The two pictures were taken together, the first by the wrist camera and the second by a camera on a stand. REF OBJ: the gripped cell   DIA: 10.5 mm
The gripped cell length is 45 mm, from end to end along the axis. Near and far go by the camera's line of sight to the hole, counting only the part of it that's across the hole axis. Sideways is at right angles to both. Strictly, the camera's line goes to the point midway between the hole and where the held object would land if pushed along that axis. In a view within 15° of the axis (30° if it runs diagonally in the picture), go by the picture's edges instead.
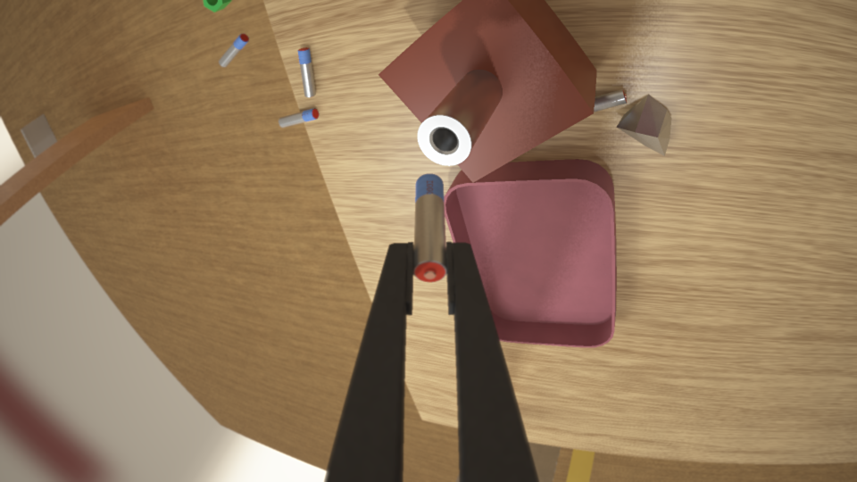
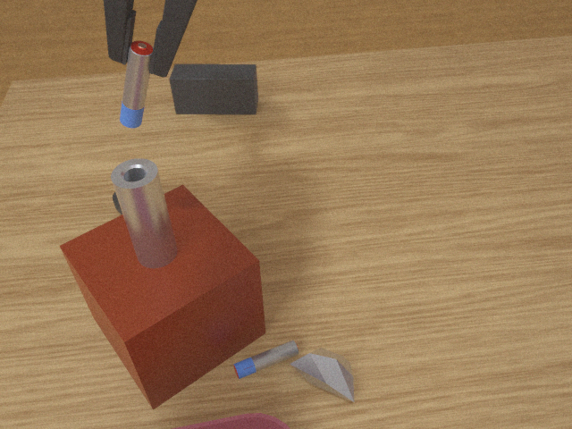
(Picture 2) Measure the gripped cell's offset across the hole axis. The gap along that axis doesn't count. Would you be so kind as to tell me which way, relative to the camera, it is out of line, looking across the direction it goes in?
Toward the camera

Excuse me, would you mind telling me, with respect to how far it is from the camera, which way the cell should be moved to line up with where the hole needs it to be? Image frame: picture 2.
Farther from the camera

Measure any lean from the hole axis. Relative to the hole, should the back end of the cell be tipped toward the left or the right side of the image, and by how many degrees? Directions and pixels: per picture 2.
Toward the left side, 17 degrees

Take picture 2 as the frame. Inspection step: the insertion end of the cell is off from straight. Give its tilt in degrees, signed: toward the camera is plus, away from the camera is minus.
-13°

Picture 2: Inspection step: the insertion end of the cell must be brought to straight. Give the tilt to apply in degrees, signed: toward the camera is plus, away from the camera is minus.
13°

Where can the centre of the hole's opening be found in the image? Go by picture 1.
[443, 141]

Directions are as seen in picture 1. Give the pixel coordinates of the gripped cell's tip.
[429, 183]

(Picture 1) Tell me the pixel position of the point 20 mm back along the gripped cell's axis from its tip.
[429, 219]

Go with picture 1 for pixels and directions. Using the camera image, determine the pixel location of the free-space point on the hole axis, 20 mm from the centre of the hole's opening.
[428, 163]

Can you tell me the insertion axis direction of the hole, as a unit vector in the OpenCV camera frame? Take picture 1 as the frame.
[0.35, -0.62, 0.70]

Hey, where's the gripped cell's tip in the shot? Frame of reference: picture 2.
[130, 121]

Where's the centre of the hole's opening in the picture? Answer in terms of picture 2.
[134, 173]

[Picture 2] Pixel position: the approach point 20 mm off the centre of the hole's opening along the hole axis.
[125, 143]

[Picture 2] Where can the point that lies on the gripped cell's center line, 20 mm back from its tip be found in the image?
[135, 90]

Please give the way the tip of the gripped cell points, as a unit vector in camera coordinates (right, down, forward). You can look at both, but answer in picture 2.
[-0.32, 0.60, 0.74]

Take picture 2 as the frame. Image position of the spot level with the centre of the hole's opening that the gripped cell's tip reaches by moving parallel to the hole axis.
[144, 173]

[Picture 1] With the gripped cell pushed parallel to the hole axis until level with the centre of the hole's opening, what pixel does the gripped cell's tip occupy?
[456, 143]
